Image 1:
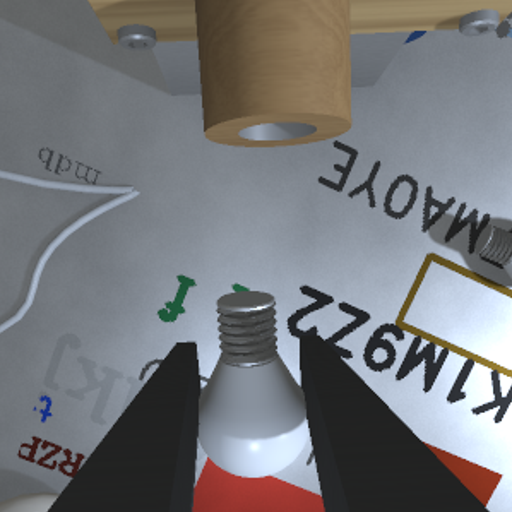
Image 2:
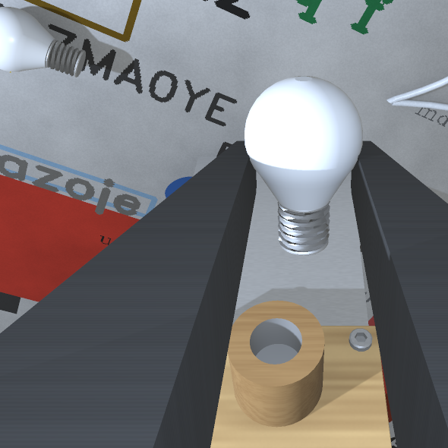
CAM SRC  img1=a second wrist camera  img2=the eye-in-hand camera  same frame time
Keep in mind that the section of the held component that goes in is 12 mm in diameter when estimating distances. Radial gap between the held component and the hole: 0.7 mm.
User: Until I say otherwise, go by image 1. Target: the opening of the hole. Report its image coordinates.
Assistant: [277, 132]
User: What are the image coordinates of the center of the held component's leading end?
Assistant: [245, 298]
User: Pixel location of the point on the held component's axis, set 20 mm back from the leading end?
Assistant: [251, 391]
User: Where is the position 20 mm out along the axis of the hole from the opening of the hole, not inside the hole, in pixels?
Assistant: [282, 253]
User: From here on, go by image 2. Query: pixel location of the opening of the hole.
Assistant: [275, 340]
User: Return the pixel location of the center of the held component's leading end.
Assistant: [303, 242]
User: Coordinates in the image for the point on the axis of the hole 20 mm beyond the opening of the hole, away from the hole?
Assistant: [273, 291]
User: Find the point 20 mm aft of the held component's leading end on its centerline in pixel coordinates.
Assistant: [303, 164]
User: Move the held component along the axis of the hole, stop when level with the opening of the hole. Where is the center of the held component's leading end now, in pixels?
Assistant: [303, 314]
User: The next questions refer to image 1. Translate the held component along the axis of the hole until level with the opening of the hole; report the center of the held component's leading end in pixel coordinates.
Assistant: [236, 143]
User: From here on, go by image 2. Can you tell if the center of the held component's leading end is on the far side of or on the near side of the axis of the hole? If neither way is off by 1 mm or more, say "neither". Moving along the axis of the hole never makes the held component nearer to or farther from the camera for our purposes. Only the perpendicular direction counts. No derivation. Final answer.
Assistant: Far side
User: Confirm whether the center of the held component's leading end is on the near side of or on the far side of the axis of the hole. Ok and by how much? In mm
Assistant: 7.7 mm to the far side
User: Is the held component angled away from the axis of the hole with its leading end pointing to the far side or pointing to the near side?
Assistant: Near side
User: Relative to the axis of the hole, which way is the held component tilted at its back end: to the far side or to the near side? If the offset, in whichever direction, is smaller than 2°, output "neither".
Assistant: Far side
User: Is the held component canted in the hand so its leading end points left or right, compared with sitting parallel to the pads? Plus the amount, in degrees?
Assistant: 0.0°
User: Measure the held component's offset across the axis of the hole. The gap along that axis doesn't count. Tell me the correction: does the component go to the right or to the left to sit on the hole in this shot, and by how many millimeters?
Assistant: To the left, 7.5 millimeters
